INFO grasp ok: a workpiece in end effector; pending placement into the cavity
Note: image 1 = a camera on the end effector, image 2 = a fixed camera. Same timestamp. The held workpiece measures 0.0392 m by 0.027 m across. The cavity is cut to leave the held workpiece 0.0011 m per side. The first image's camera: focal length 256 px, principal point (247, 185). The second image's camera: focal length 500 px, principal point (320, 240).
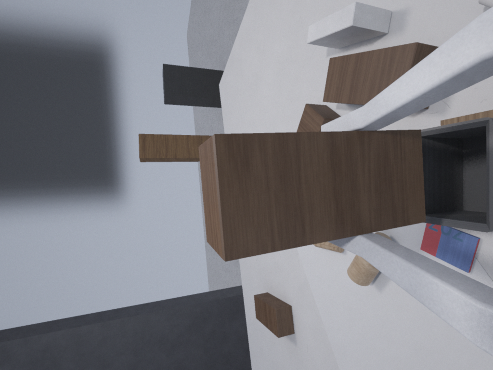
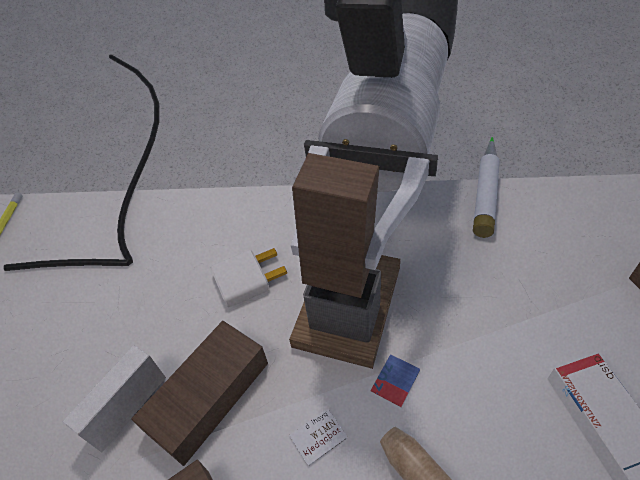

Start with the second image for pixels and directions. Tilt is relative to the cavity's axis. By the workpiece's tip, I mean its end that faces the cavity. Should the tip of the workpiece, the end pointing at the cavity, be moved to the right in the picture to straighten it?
Yes

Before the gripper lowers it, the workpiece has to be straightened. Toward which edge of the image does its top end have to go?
Left

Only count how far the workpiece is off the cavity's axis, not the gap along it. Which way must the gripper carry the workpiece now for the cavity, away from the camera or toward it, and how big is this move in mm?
Away from the camera, 7.7 mm.

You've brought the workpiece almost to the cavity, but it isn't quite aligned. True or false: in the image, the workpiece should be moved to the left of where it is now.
False

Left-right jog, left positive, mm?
-3.2 mm

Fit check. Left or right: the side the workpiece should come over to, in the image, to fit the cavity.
Right
